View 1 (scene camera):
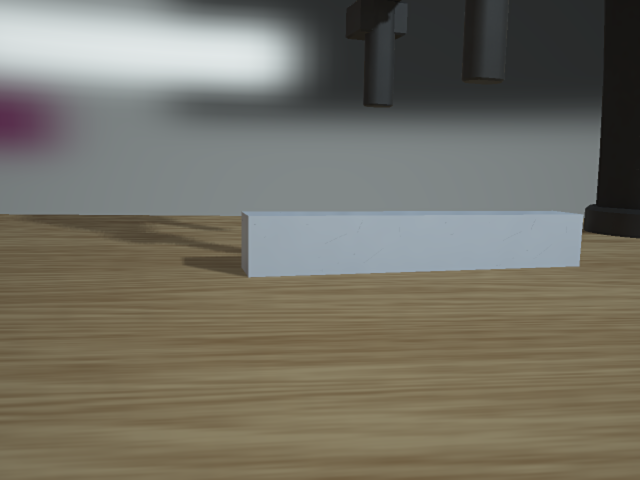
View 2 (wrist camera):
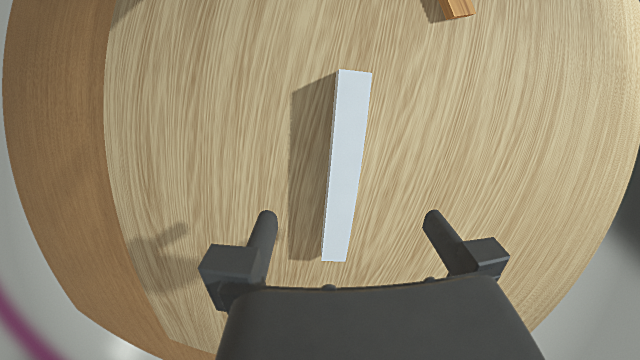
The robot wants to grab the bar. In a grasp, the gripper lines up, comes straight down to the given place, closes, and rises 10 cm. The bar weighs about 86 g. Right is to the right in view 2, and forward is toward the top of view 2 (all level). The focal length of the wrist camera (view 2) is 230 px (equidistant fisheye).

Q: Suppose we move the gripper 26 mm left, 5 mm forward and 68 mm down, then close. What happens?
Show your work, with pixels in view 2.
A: Open fingertips: [259, 170] and [362, 171]
Their height above the table: 11 mm
Way in: clear.
The fingers overlap it by 15 mm from their tips.
They meet a corner or a slope.
That's too steep for friction to hold.
Answer: It slips out as the fingers close.
